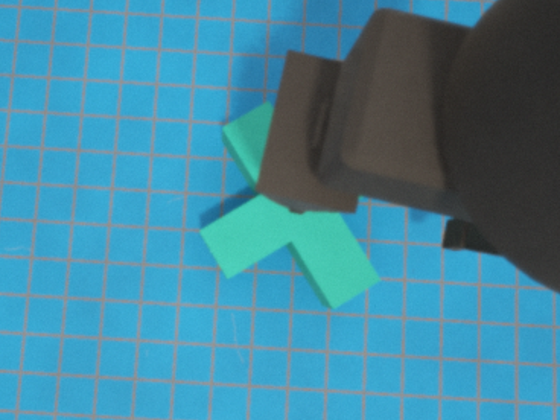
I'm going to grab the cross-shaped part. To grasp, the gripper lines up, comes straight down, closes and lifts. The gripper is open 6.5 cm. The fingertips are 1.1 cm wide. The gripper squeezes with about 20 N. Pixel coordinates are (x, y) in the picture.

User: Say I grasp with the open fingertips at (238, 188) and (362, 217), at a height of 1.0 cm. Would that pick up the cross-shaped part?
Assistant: Yes
